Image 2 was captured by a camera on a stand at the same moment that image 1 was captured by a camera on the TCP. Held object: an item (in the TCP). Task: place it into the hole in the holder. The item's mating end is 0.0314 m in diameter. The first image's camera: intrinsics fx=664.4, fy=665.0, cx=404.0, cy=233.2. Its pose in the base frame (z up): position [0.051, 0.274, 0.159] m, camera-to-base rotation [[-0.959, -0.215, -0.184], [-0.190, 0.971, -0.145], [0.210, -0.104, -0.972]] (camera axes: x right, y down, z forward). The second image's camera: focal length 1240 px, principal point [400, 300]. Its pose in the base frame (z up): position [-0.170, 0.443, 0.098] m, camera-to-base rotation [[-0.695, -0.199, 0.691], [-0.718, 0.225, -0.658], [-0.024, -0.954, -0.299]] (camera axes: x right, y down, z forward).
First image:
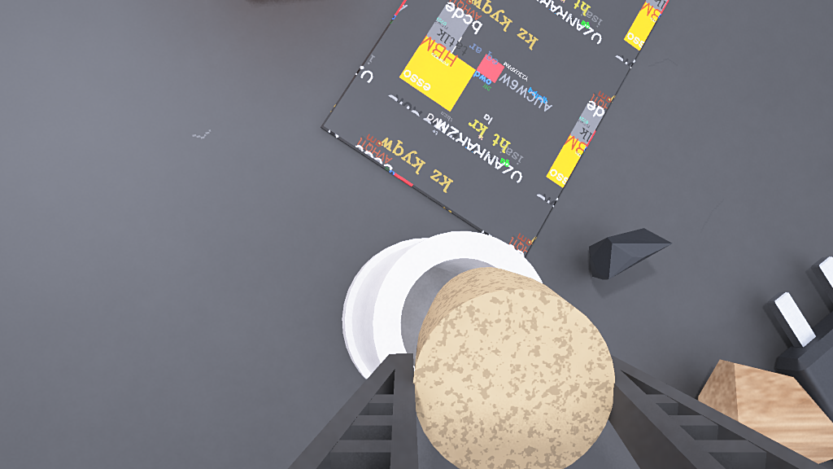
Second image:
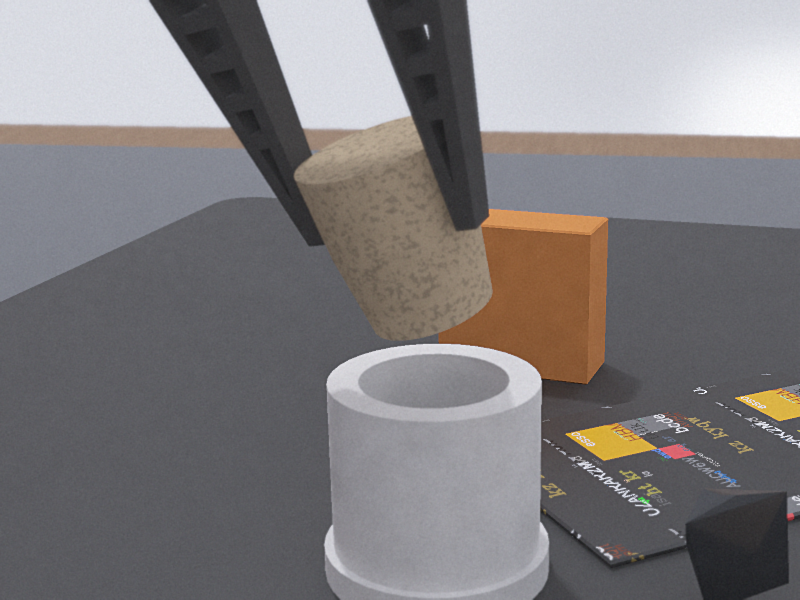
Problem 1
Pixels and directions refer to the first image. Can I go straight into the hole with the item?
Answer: Not yet. Tilt the item's back end 16° toward the top of the picture and 11° to the far side, pivoting on its leading end. Then slide it straight in.
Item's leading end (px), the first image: [486, 325]
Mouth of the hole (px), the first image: [465, 324]
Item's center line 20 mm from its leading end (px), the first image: [499, 355]
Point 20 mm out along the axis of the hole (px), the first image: [493, 326]
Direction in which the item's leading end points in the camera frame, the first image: [0.00, -0.15, 0.99]
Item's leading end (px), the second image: [432, 308]
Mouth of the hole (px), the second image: [433, 379]
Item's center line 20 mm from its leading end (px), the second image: [401, 222]
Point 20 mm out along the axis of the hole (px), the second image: [432, 289]
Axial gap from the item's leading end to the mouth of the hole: 15.7 mm
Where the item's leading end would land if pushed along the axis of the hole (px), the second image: [434, 379]
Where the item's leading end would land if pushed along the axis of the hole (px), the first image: [465, 323]
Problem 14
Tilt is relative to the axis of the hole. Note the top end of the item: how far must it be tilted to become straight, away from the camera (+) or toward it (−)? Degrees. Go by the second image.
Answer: 6°
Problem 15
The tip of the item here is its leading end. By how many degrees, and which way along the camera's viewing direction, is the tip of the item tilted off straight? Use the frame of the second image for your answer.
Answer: 6° away from the camera
